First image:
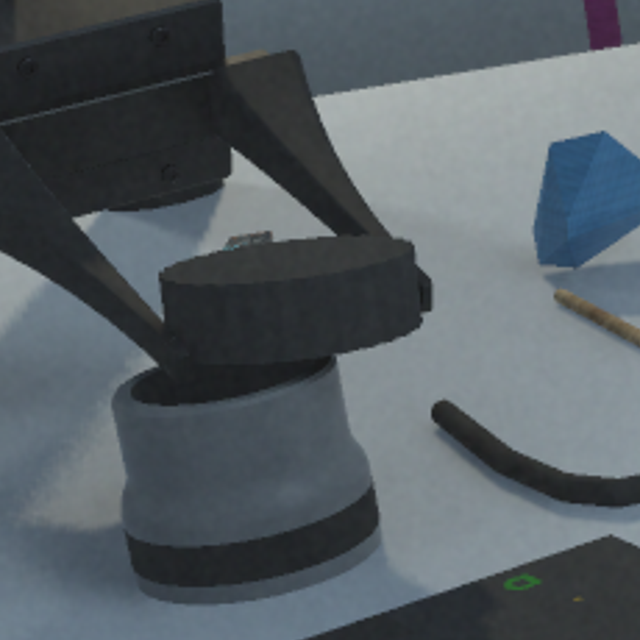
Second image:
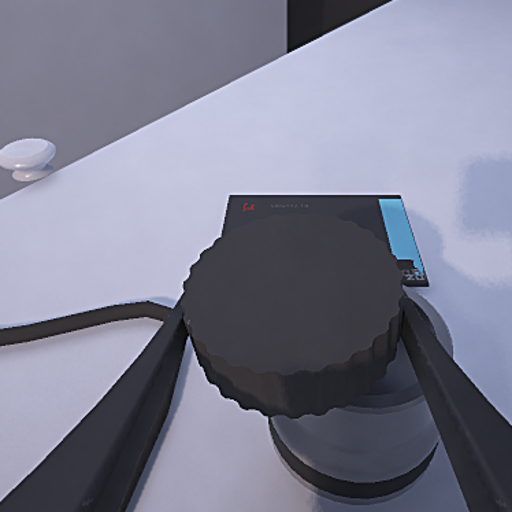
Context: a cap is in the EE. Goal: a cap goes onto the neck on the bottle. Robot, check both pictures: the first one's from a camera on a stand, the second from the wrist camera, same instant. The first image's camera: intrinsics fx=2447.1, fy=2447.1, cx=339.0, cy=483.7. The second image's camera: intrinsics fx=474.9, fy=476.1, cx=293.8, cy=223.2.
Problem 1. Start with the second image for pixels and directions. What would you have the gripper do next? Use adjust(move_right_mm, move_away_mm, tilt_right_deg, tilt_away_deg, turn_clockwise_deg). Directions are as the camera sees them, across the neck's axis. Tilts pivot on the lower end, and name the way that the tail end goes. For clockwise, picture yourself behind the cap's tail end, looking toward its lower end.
adjust(17.7, 2.4, 5, 2, 0)
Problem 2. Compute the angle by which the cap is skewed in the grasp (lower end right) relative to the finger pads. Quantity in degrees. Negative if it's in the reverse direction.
5
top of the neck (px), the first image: [222, 375]
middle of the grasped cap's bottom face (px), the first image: [295, 336]
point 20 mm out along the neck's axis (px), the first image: [204, 282]
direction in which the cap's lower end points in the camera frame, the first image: [0.11, 0.96, 0.24]
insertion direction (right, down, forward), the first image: [0.18, 0.94, 0.30]
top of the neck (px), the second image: [362, 331]
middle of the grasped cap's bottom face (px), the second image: [296, 323]
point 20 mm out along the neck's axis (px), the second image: [369, 276]
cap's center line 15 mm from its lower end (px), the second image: [291, 283]
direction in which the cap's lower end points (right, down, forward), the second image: [0.08, 0.78, 0.62]
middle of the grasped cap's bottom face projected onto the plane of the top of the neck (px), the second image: [296, 332]
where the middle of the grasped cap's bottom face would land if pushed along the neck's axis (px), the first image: [298, 352]
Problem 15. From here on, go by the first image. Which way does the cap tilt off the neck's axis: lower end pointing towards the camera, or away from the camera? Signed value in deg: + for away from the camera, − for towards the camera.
-3
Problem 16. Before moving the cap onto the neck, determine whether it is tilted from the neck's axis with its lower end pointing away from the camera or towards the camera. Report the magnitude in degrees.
towards, 3 degrees
